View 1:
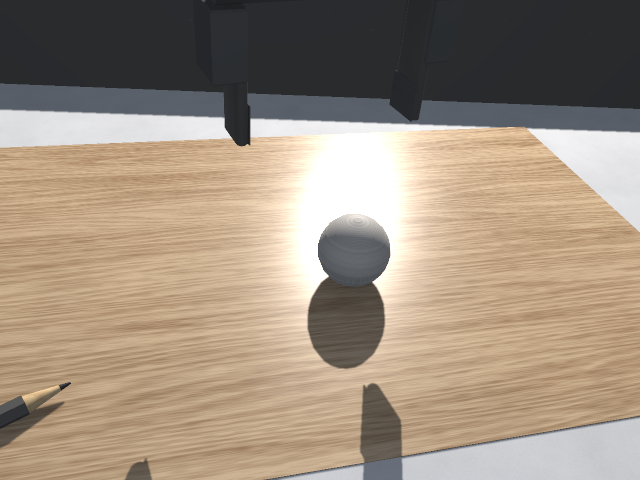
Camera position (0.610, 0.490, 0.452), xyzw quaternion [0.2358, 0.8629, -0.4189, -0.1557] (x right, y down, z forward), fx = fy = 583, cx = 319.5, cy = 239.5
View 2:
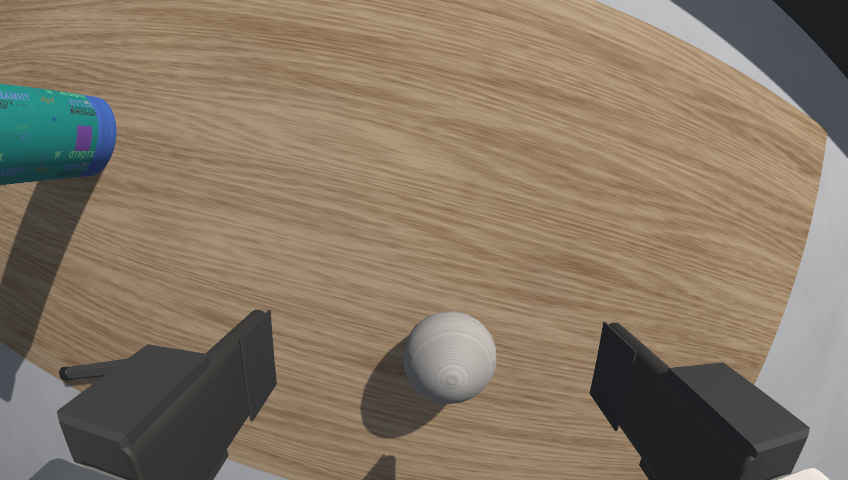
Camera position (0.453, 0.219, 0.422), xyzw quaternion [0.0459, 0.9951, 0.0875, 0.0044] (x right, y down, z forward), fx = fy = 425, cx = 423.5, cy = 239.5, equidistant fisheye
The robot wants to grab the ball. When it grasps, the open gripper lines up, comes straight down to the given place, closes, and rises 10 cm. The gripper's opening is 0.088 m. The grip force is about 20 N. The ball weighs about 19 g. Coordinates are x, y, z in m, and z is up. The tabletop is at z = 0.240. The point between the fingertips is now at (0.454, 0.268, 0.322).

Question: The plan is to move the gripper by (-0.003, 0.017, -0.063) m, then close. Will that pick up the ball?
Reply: Yes

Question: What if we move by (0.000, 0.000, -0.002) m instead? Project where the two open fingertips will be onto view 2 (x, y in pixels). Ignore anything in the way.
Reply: (276, 345) and (593, 355)

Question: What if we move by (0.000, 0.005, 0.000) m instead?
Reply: (277, 366) and (595, 376)

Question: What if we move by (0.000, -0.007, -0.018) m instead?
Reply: (288, 302) and (576, 313)

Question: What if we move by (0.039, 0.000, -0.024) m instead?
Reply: (196, 321) and (452, 341)

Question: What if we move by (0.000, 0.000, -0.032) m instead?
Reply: (304, 309) and (562, 319)

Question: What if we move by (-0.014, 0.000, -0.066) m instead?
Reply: (359, 280) and (569, 287)

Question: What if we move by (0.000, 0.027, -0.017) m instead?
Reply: (308, 400) and (572, 407)
